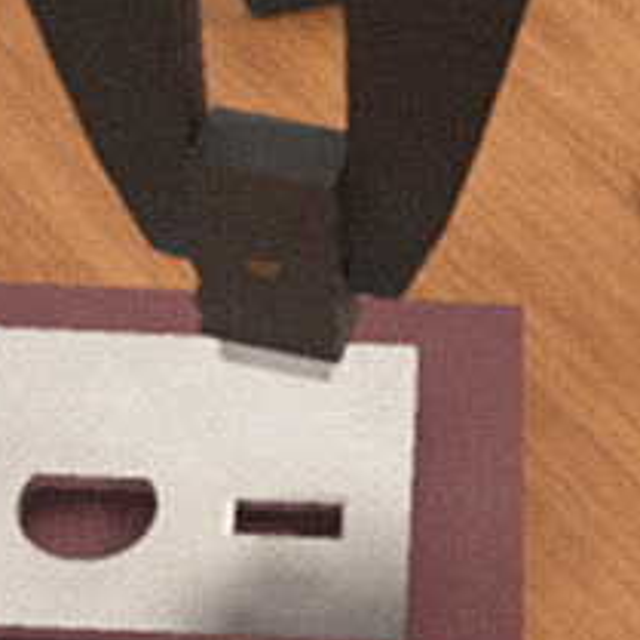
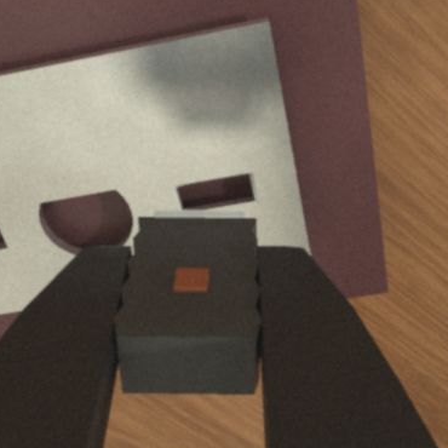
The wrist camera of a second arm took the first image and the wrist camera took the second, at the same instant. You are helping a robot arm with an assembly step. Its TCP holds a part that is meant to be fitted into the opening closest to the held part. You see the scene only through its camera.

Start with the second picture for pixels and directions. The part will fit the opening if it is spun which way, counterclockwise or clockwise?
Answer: counterclockwise
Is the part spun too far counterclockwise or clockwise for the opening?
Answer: Clockwise
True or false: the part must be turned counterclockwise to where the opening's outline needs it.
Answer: True
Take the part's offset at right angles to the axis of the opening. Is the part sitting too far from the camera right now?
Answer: No
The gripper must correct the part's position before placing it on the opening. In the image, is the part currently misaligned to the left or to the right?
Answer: To the left
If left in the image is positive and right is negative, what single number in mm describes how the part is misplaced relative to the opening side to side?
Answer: +2.7 mm
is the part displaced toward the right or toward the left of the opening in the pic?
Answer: toward the left
